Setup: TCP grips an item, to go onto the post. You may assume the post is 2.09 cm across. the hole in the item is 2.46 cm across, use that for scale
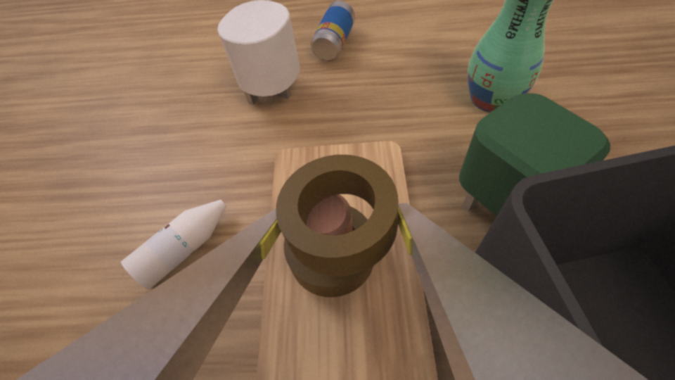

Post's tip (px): [322, 212]
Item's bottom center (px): [341, 223]
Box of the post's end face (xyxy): [298, 192, 346, 233]
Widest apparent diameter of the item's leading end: 112 px
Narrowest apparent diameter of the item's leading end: 96 px
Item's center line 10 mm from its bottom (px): [337, 207]
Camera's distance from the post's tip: 13.0 cm
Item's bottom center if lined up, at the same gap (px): [321, 208]
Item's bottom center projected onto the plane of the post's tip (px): [341, 226]
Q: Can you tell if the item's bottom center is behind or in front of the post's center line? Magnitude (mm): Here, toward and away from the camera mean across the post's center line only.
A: In front, 7.3 mm
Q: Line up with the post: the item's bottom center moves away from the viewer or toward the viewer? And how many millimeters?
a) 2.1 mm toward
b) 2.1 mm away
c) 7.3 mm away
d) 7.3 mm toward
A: c
